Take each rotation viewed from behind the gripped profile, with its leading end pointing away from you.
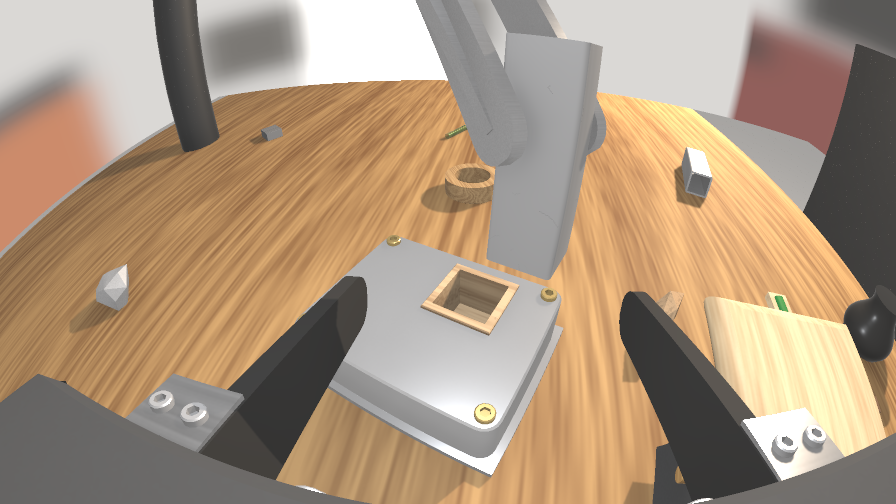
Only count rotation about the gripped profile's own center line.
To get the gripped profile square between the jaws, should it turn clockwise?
Yes
